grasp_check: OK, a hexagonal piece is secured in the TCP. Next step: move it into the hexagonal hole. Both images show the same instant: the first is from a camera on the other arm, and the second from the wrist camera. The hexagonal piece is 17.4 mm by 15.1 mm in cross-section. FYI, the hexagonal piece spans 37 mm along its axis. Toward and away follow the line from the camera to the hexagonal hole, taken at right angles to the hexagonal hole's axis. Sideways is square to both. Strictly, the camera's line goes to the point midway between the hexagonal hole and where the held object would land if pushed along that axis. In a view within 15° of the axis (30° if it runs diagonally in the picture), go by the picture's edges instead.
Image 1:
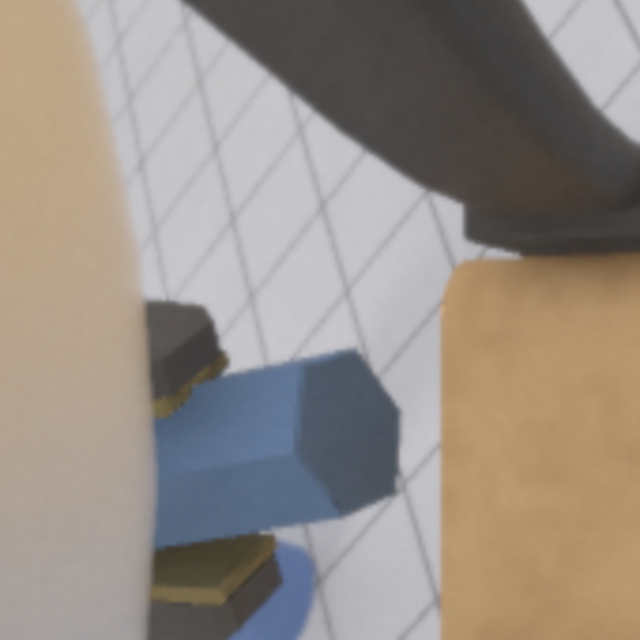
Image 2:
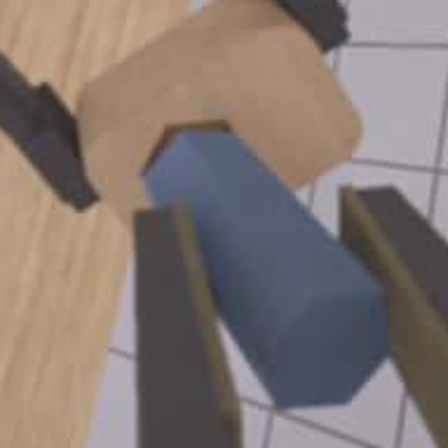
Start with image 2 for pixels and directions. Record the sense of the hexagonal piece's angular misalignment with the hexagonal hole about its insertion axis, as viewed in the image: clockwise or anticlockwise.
clockwise

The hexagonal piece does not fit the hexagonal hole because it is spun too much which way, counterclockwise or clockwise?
clockwise

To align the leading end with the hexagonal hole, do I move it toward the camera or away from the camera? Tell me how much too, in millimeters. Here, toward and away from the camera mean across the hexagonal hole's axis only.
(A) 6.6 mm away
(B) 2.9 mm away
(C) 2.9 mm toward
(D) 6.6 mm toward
A

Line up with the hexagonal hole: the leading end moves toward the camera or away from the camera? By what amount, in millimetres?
6.6 mm away

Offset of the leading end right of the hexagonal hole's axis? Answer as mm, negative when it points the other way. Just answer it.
-0.7

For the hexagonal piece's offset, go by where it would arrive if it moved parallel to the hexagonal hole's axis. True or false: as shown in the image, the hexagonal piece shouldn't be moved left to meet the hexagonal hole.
True

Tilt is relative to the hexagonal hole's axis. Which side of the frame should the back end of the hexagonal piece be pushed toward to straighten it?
Left

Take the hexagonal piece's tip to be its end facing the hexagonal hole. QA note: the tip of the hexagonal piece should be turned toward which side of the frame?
Right

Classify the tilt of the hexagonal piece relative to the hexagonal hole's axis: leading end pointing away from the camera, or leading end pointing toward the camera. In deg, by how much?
6 degrees toward

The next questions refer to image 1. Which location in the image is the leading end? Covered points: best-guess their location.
x=352, y=430

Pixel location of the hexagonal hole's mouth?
x=509, y=426

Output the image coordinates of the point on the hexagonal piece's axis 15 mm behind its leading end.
x=233, y=452

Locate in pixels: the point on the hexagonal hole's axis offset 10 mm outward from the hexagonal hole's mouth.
x=418, y=427

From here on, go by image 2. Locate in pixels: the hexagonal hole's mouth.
x=197, y=168

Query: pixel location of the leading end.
x=196, y=178

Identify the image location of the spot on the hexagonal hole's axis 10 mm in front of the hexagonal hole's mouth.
x=211, y=200

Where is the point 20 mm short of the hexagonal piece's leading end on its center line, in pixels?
x=260, y=260

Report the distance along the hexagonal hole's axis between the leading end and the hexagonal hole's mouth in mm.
13.4 mm

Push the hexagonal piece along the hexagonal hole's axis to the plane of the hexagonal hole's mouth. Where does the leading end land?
x=178, y=136

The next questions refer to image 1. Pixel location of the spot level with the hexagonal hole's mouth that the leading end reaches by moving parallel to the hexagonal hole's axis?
x=477, y=429
